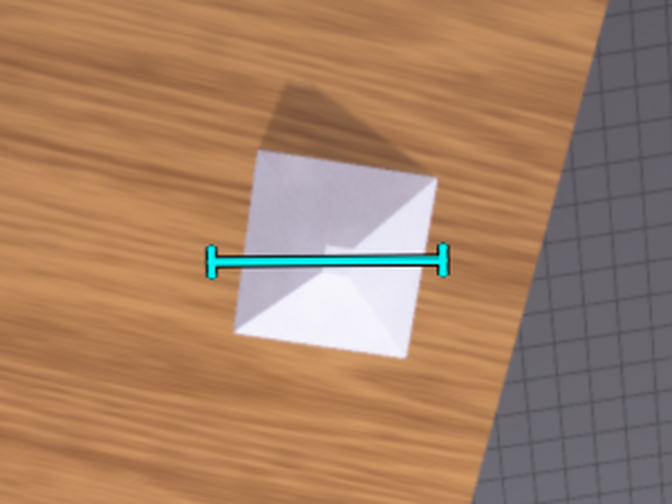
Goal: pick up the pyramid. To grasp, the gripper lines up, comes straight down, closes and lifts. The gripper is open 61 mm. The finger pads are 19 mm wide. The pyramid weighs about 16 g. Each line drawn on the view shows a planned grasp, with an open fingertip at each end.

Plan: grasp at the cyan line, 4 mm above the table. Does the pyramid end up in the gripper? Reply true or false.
false
